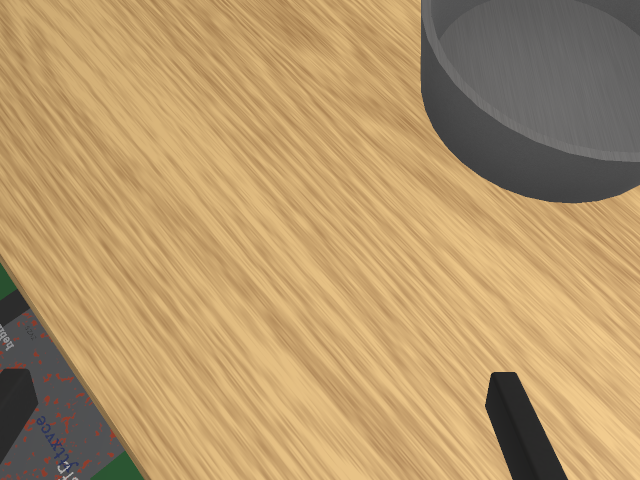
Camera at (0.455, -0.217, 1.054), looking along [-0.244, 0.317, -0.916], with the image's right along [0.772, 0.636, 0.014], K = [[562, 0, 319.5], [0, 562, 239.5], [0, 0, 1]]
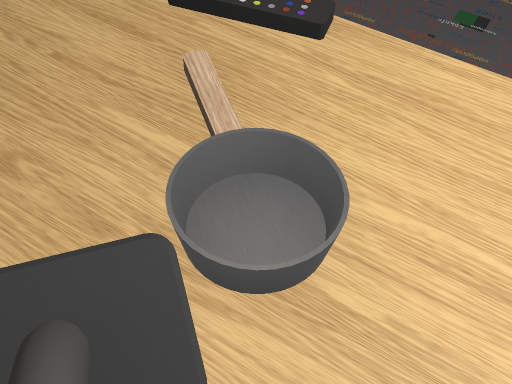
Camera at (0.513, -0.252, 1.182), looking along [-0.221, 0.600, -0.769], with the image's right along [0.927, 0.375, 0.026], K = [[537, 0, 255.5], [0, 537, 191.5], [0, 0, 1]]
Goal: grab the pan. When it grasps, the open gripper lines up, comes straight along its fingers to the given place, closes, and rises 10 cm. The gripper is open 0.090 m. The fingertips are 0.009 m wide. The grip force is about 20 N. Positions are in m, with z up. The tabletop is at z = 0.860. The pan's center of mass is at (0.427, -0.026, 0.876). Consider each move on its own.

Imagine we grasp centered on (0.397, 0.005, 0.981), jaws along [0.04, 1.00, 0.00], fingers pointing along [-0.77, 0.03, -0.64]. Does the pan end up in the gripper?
No

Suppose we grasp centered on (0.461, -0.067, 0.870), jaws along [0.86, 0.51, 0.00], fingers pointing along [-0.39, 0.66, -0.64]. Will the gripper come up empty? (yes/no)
yes
